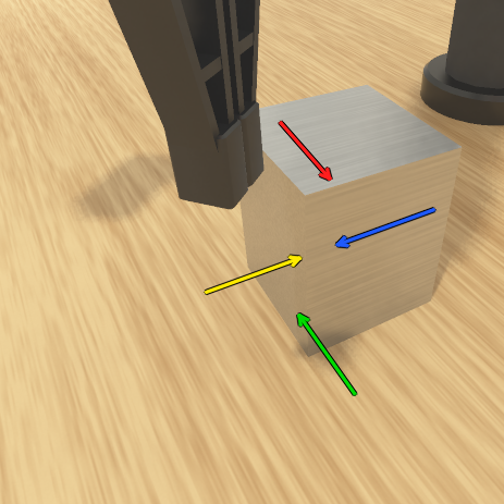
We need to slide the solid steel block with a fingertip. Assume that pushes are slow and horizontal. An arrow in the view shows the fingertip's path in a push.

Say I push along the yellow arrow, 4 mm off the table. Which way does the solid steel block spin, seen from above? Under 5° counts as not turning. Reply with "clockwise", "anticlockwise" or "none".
clockwise
